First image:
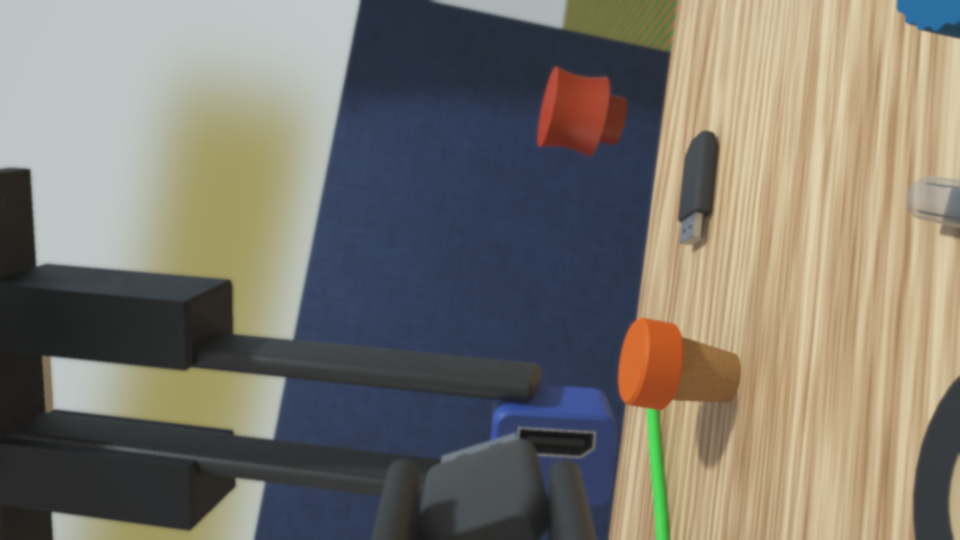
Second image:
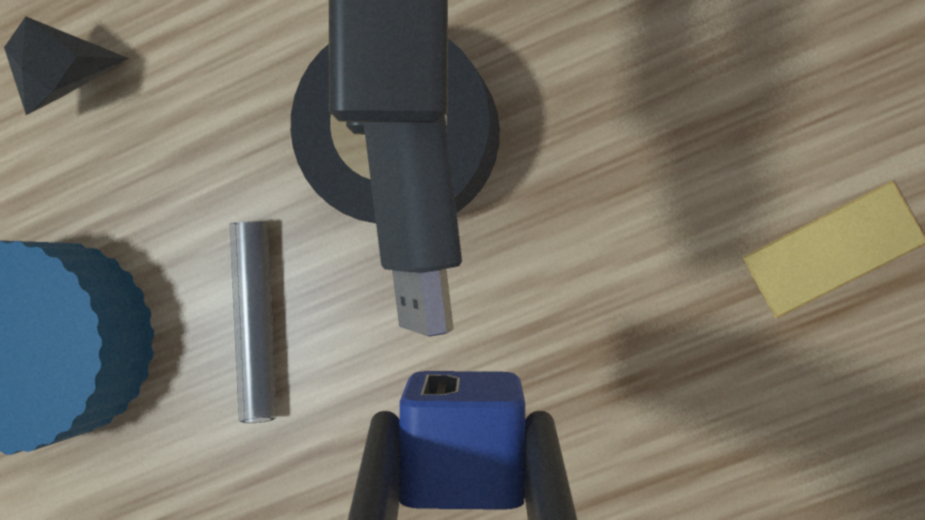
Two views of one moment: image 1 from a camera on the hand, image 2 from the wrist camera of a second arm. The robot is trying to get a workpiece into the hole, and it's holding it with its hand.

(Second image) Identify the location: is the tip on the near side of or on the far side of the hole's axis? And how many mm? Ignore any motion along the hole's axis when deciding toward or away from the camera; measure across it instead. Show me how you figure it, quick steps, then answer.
The second image: tip at (427,329), hole at (441,384)
The first image: tip at (482,455), hole at (555,442)
Let g be the gap along the axis, d the offset away from the second image's camera, and s the offset to the right in the second image
s ≈ -2.1 mm
In the second image it looks 7.8 mm out along the axis: 0.98 g + 0.21 d = 7.8
In the first image it looks -13.5 mm across the axis (right is positive): 0.98 d - 0.2 s = -13.5
Solving: g = 11.0 mm, d = -14.2 mm
Final answer: 14.2 mm to the near side
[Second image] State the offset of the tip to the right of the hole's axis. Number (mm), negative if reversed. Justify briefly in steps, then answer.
Tip at (427,329), hole at (441,384)
Gap along the axis ≈ 11.0 mm
Pushed straight in, it lands at (427,405)
Its miss has a component of 13.6 px left
Scale that way ≈ 6.58 px/mm
Offset = 13.6 / 6.58 = 2.1 mm
Final answer: -2.1
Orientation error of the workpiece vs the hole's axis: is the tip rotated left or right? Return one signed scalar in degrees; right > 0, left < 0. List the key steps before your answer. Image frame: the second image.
Tip at (427,329)
20 mm back along its center line: (410,190)
If it were straight, that would be at (427,189)
The difference has a component of 17.0 px left
At about 7.07 px/mm, that's 17.0 / 7.07 = 2.4 mm
Its tail end leans asin(2.4 / 20) = 7° that way, so its tip points right
Final answer: 7
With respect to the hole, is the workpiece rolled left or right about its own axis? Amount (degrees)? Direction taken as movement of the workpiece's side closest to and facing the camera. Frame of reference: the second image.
22 degrees right
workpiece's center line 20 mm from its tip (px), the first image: (483,492)
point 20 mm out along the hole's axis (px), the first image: (564,489)
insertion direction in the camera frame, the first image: [0.01, -0.22, 0.98]
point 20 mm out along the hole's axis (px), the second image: (441,260)
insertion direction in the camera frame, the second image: [0.00, 1.00, 0.07]
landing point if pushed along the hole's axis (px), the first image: (482,431)
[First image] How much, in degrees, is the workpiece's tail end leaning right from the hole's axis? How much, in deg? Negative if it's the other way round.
1
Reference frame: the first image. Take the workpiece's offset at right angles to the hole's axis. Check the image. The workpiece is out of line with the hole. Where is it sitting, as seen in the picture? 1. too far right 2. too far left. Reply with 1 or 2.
2
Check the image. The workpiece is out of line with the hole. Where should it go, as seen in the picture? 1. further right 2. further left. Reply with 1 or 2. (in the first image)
1
